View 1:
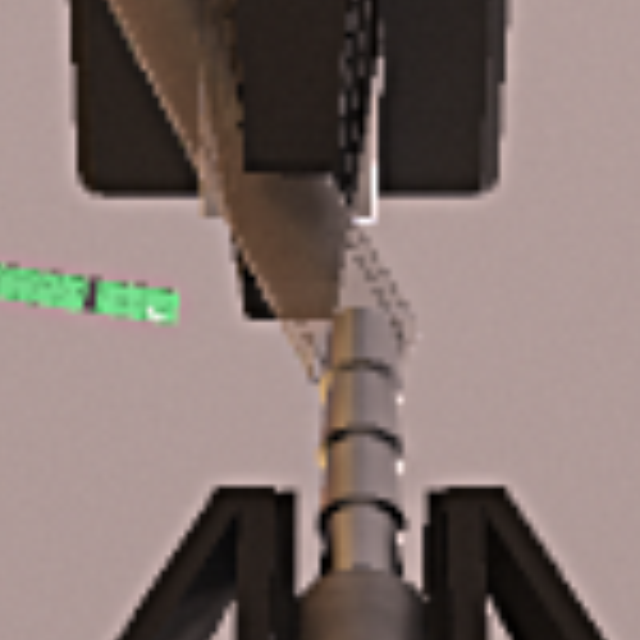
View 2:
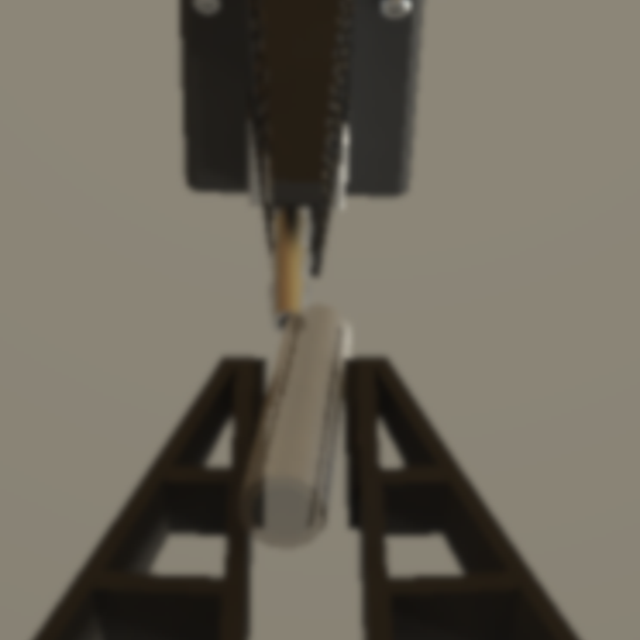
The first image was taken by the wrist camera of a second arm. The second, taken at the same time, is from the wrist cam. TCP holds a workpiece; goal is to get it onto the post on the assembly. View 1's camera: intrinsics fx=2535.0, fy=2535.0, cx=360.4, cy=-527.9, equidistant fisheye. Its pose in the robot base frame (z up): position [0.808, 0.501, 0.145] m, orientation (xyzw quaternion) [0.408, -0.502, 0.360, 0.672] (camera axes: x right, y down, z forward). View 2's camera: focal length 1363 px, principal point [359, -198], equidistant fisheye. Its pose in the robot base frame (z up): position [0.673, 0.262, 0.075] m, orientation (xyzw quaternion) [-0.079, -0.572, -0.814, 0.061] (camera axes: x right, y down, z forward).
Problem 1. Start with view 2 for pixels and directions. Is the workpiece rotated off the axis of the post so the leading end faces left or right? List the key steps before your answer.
Leading end at [317, 334]
30 mm back along its center line: [294, 454]
If it were straight, that would be at [318, 541]
The difference has a component of 25.0 px left
At about 10.2 px/mm, that's 25.0 / 10.2 = 2.5 mm
Its back end leans asin(2.5 / 30) = 5° that way, so its leading end points right
Answer: Right
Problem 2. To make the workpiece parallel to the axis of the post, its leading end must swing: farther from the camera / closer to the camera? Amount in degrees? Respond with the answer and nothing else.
23° closer
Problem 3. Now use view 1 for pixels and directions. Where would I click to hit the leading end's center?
[364, 351]
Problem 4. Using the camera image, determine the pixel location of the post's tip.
[360, 329]
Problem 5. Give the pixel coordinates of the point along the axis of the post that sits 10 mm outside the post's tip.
[360, 229]
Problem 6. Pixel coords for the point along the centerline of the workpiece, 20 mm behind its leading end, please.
[253, 155]
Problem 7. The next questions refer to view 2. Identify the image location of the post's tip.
[289, 323]
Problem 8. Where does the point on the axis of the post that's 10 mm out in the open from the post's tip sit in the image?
[288, 385]
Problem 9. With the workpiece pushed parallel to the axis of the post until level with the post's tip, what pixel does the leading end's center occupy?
[317, 325]
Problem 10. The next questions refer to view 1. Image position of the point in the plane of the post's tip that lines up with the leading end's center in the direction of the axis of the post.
[364, 367]
